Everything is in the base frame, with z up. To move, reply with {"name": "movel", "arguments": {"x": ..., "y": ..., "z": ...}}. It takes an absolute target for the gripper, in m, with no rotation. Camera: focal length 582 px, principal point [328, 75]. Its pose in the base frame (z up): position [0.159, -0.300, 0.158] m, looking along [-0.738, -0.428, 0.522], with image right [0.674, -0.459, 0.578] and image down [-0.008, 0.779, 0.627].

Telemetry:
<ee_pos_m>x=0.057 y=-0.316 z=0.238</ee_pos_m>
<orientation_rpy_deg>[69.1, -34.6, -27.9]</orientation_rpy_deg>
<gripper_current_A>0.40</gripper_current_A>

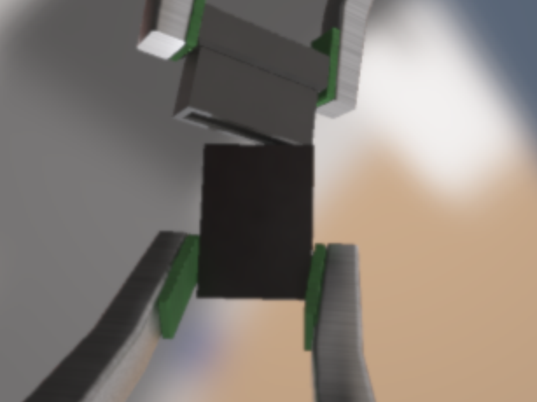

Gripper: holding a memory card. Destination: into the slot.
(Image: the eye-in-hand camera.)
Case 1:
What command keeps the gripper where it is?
{"name": "movel", "arguments": {"x": 0.057, "y": -0.316, "z": 0.238}}

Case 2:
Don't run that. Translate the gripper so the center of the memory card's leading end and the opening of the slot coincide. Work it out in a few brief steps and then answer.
Now at x=0.057 y=-0.316 z=0.238
Move by x=-0.001 y=0.000 z=-0.004
x: 0.057 - 0.001 = 0.056
y: -0.316 + 0.000 = -0.316
z: 0.238 - 0.004 = 0.234
Final answer: {"name": "movel", "arguments": {"x": 0.056, "y": -0.316, "z": 0.234}}
